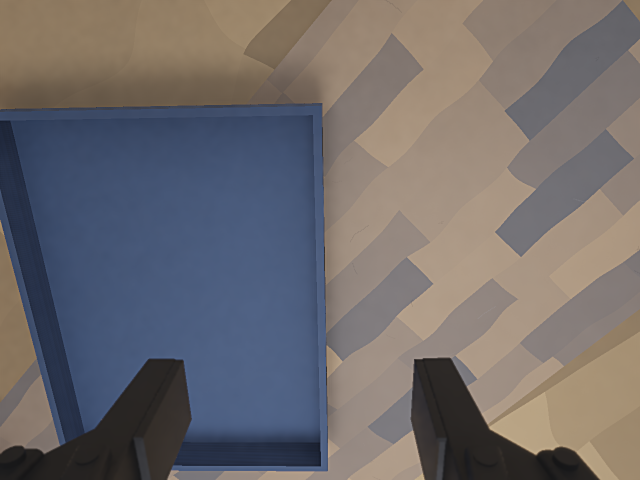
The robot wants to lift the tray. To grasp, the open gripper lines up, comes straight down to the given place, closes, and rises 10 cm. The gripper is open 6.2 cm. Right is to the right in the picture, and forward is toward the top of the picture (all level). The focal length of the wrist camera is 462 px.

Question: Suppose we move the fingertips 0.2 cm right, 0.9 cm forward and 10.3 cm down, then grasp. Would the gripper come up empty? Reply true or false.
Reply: true

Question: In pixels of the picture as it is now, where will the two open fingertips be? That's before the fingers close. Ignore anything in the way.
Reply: (253, 237) and (382, 236)

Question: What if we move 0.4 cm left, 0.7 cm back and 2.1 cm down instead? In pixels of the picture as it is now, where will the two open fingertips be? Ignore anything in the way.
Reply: (197, 365) and (387, 365)

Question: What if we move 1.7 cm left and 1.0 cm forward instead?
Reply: (121, 358) and (349, 357)

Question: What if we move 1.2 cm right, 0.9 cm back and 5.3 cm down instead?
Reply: (259, 322) and (418, 322)

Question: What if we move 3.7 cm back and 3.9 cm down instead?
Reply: (227, 403) and (388, 403)
